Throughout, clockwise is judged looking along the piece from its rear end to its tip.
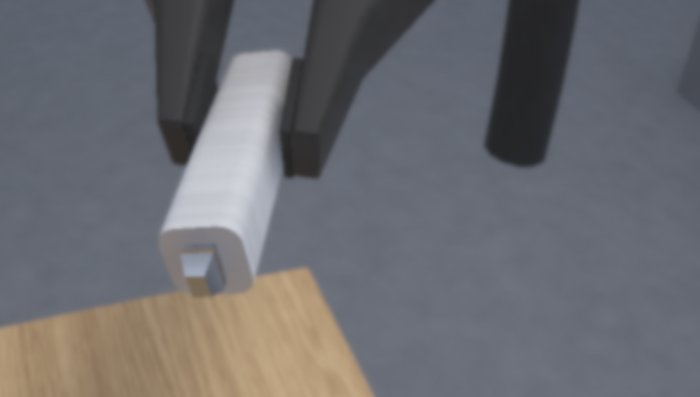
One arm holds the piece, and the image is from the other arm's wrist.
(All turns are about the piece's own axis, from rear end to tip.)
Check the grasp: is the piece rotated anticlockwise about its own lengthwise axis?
no

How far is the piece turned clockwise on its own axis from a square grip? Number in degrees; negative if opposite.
12

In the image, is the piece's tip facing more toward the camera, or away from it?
toward
